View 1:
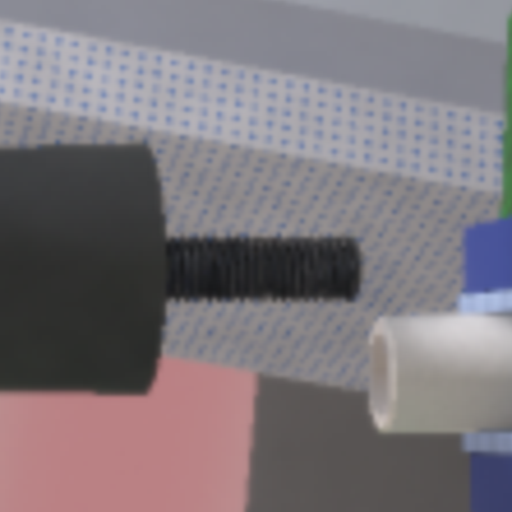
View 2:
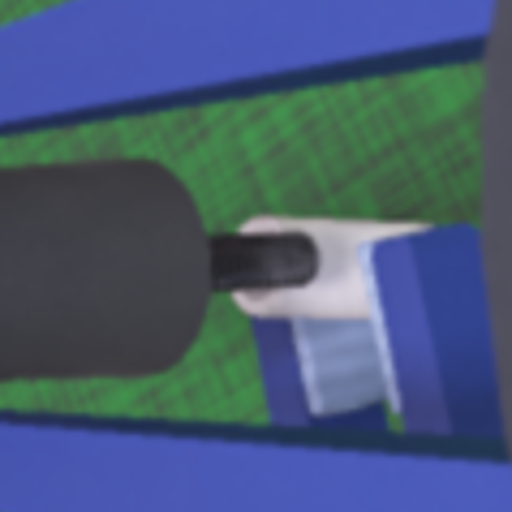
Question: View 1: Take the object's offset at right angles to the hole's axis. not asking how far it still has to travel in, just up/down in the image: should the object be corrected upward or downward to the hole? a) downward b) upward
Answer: a

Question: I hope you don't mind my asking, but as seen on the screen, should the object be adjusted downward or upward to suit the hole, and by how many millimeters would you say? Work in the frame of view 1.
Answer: Downward, 9.3 mm

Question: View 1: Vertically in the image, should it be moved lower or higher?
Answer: Lower

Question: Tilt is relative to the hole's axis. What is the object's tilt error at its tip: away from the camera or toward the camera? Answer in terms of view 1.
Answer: The tip is off by 5° away from the camera.

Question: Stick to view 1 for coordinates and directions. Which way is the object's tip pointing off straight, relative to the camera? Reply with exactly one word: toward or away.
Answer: away
